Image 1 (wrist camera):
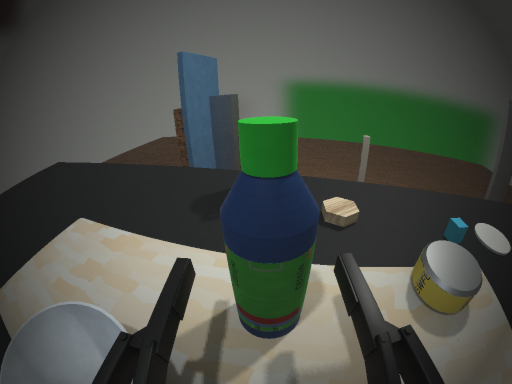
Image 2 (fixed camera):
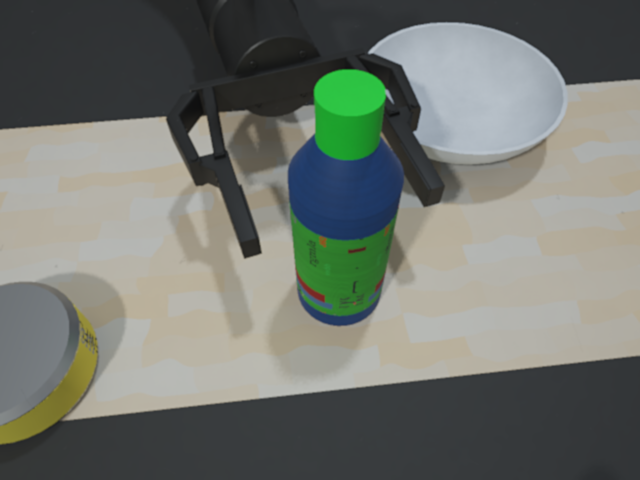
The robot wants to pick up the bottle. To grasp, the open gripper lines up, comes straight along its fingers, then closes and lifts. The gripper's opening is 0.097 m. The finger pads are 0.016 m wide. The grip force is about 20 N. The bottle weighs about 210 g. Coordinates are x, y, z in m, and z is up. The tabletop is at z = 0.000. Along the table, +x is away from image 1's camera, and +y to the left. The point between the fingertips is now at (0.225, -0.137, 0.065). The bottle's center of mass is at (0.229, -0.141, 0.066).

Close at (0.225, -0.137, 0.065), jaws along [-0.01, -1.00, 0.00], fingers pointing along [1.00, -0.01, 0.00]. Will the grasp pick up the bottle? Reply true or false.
true
